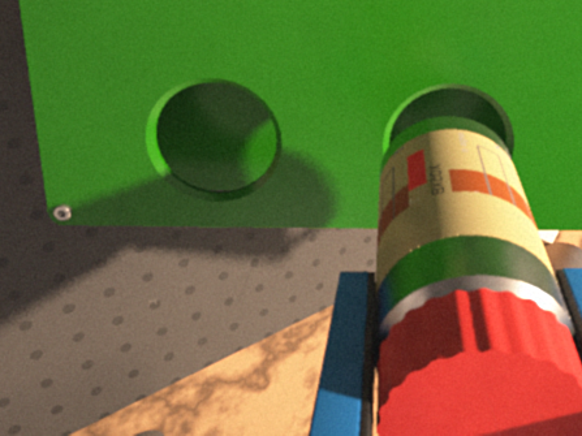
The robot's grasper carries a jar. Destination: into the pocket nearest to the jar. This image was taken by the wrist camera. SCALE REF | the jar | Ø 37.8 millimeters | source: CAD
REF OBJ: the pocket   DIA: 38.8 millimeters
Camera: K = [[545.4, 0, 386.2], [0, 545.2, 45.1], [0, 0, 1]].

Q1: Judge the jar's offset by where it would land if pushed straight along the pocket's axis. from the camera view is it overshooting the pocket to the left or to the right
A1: to the left

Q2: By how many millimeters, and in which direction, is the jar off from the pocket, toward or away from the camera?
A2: 2.4 mm toward the camera

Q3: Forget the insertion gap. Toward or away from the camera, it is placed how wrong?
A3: Too much toward the camera

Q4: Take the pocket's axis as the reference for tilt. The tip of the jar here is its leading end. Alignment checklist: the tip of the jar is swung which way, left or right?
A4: right

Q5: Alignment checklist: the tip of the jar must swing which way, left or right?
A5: left

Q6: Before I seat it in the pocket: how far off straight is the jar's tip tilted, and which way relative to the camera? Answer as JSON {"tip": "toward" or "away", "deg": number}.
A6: {"tip": "toward", "deg": 4.8}

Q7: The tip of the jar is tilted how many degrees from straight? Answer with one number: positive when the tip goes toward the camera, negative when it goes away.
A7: +4.8°

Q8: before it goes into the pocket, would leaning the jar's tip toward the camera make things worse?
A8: yes
